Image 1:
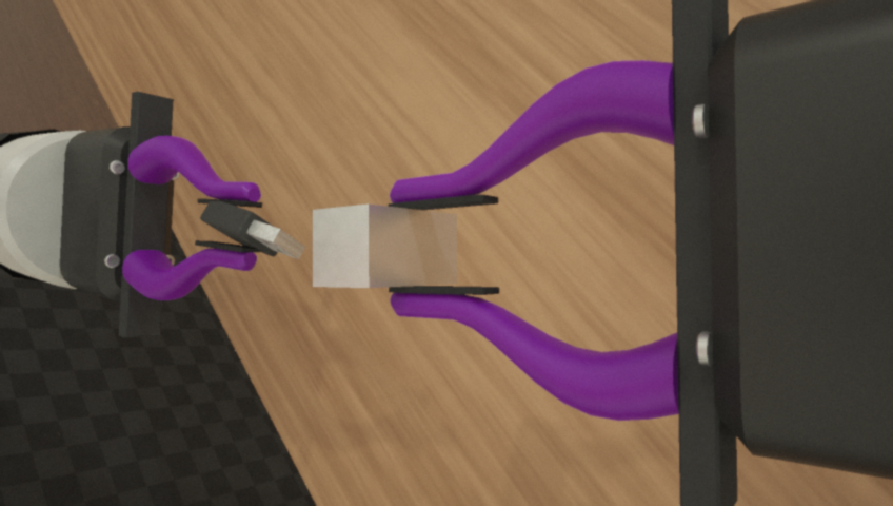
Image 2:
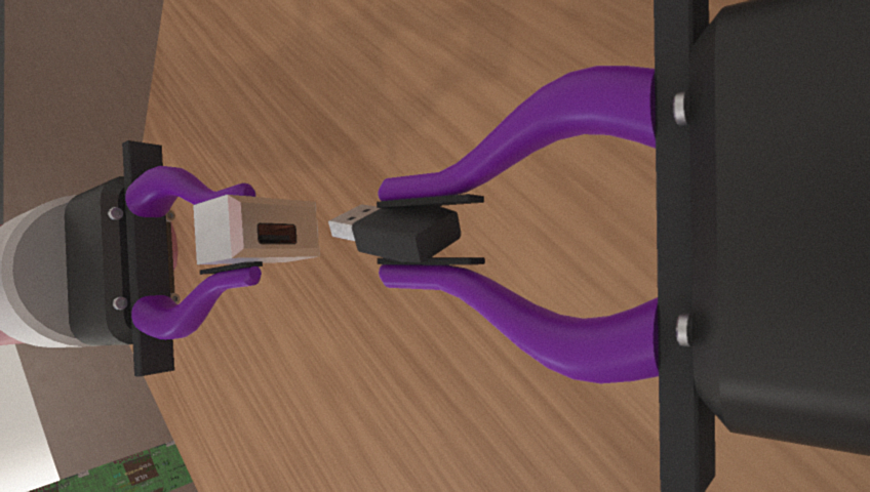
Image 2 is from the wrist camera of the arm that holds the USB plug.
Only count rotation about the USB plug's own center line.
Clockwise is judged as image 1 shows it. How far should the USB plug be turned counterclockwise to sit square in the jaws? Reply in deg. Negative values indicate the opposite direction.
25

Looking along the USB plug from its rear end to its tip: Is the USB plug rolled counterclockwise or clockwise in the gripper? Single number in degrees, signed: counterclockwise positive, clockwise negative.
25

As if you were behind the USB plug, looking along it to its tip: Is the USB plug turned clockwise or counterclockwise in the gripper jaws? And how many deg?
Counterclockwise, 25 deg

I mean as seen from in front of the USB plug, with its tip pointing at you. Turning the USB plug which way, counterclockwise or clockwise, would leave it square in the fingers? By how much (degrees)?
Counterclockwise, 25 deg
